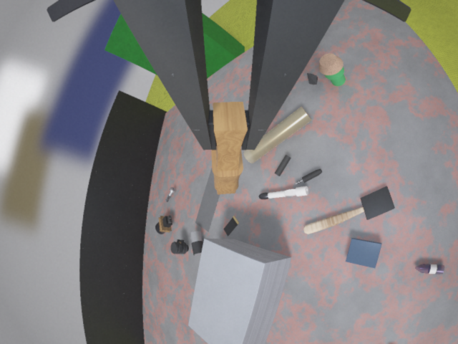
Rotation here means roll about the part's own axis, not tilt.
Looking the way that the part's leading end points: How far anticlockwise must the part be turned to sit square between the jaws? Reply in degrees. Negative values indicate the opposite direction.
-4.4

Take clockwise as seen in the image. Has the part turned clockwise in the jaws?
no
